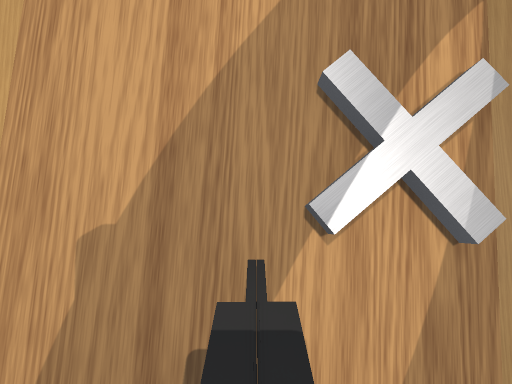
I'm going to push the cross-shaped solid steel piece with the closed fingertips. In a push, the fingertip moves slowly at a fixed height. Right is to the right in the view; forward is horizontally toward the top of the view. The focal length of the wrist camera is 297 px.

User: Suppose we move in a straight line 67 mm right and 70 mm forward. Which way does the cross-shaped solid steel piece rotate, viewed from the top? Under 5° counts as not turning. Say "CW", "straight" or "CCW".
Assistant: CW
